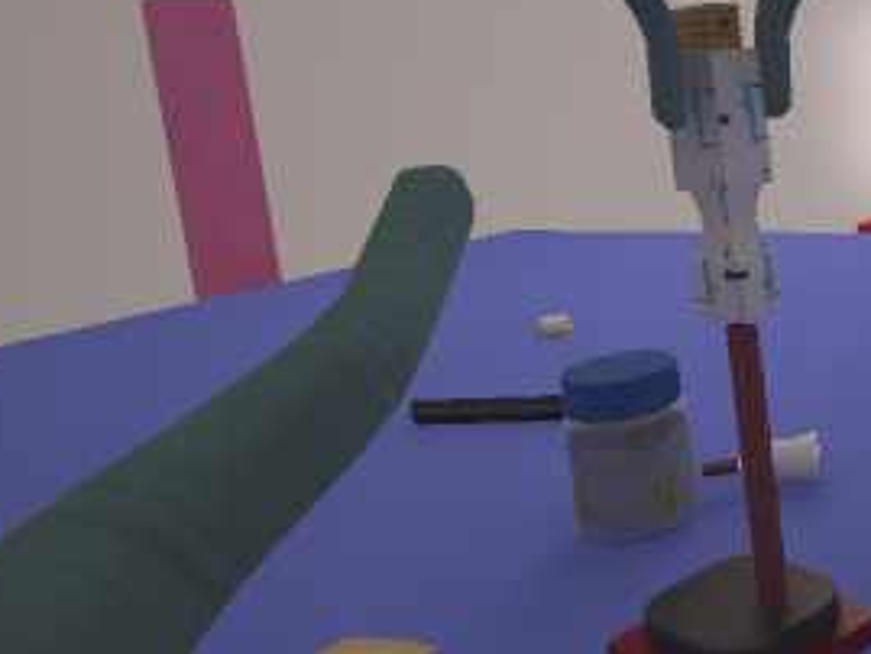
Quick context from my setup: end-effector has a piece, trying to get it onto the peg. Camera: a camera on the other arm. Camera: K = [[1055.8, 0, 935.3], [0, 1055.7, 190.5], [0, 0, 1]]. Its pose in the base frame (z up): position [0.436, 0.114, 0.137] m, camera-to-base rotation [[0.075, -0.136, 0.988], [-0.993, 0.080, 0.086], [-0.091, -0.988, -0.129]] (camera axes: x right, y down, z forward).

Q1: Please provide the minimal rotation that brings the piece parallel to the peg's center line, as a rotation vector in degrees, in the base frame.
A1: [0, 0, 0]
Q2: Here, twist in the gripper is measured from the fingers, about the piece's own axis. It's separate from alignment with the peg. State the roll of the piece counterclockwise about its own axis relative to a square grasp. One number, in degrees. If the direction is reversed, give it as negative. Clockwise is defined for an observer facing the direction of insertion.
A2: 27
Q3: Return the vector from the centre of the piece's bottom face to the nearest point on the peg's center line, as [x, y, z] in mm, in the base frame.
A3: [0.0, 0.0, 0.0]
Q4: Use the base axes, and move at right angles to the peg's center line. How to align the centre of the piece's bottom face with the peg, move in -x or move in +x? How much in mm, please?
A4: 0.0 mm
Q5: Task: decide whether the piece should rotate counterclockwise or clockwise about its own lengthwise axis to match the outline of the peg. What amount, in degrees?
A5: 0°
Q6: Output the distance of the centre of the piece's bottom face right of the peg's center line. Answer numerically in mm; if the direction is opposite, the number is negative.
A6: 0.0
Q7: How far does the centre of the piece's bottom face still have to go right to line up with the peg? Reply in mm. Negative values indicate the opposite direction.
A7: 0.0
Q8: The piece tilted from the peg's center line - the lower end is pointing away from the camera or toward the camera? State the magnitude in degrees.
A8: 0°
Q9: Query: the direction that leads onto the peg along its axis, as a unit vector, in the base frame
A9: [0.00, 0.00, -1.00]
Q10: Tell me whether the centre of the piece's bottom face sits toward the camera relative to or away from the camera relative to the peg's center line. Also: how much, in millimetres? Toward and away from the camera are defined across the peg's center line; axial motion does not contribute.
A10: Hard to tell from this view: probably between 4.0 mm toward and 9.0 mm away. A closer look or another angle would help.
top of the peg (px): (741, 325)
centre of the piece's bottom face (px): (739, 312)
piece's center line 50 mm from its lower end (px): (713, 92)
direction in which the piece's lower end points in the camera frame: [0.09, 0.99, 0.13]
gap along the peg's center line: 3.0 mm
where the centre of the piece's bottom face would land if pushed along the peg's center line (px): (741, 325)
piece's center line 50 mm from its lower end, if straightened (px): (713, 92)
